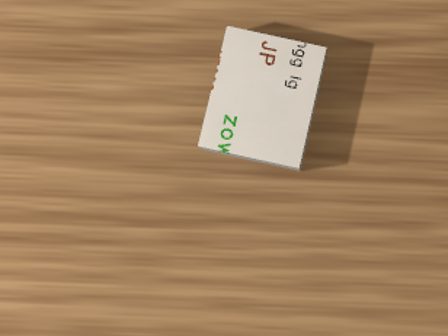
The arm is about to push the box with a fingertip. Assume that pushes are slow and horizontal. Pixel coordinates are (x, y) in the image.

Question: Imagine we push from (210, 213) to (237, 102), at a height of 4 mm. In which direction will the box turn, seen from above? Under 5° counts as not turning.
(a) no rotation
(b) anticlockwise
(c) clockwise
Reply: c
